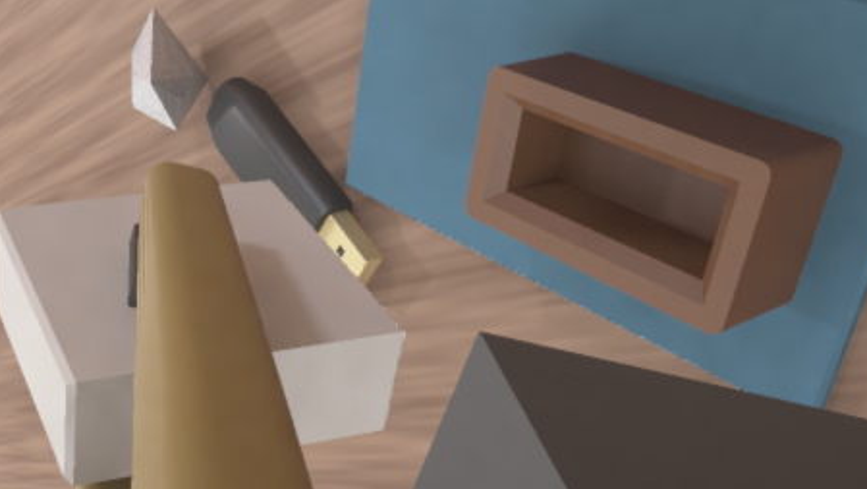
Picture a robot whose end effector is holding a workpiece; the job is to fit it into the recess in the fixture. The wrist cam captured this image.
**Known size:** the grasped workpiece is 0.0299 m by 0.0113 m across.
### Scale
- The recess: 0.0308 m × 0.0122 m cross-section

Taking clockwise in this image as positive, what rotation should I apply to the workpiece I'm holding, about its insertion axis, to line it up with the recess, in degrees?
-4°
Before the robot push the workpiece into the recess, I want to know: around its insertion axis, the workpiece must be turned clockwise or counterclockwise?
Counterclockwise
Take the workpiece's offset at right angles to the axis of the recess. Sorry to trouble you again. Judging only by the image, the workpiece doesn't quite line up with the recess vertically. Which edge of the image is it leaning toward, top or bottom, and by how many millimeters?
Bottom, 2.1 mm
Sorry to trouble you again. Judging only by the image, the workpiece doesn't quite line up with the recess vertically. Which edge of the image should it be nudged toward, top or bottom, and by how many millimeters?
Top, 2.1 mm
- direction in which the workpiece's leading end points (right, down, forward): [0.95, -0.13, 0.29]
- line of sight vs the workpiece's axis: 64°
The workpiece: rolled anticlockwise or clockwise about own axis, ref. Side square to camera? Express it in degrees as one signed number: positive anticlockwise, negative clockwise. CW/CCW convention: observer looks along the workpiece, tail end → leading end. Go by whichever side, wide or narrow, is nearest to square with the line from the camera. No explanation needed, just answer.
-36
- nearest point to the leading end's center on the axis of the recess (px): (293, 284)
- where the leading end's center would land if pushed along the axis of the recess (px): (636, 198)
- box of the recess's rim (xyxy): [496, 110, 720, 284]
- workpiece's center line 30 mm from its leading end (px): (42, 335)
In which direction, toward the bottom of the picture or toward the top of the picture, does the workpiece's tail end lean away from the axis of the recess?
up
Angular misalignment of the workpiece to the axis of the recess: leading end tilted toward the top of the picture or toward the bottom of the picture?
down
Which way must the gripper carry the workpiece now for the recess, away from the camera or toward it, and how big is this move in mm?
Away from the camera, 5.2 mm.
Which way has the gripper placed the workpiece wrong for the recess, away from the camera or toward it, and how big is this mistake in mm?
Toward the camera, 5.2 mm.
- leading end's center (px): (328, 294)
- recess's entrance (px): (597, 192)
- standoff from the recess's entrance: 50.5 mm
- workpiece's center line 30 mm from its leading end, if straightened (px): (74, 374)
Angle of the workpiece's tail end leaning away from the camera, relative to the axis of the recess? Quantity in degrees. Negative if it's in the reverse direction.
+12
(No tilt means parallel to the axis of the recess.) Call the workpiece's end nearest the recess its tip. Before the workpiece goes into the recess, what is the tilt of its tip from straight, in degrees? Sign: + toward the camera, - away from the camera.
+12°
